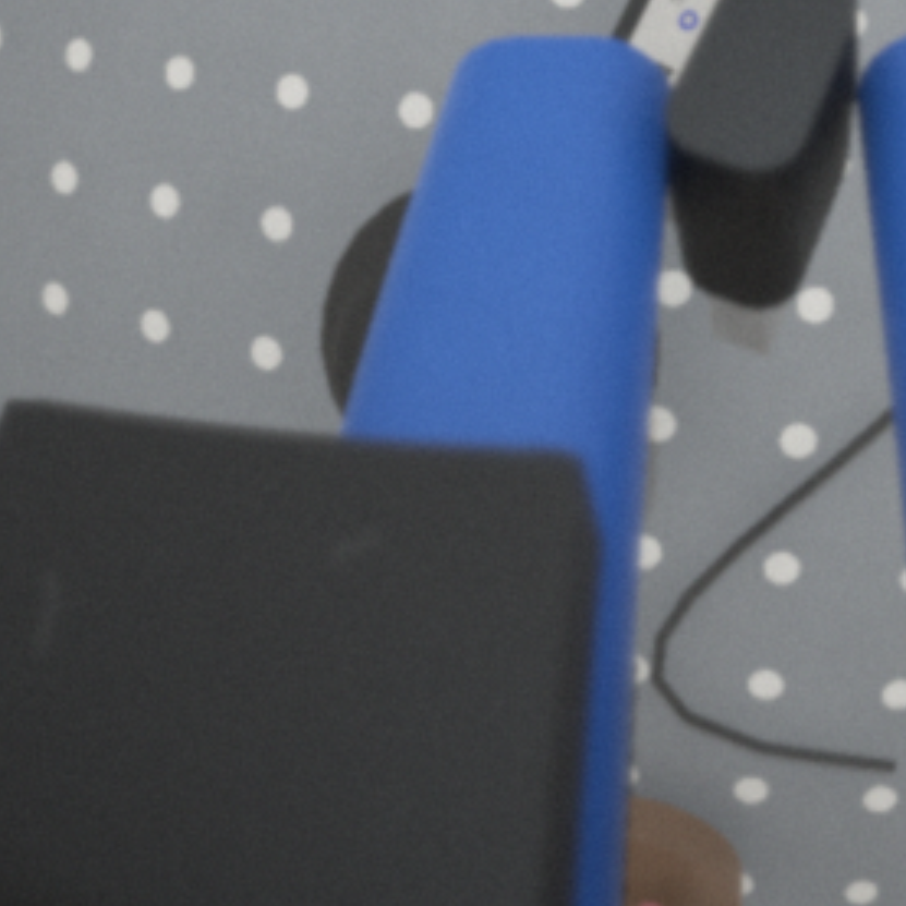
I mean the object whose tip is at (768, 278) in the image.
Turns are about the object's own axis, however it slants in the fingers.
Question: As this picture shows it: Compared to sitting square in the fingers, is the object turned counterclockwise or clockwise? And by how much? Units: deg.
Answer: clockwise, 22°
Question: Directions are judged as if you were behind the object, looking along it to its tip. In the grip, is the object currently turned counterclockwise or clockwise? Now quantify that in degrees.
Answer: clockwise, 22°
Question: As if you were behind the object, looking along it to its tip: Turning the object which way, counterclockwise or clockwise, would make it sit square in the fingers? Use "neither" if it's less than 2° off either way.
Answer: counterclockwise
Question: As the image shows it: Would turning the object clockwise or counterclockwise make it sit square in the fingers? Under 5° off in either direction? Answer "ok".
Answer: counterclockwise
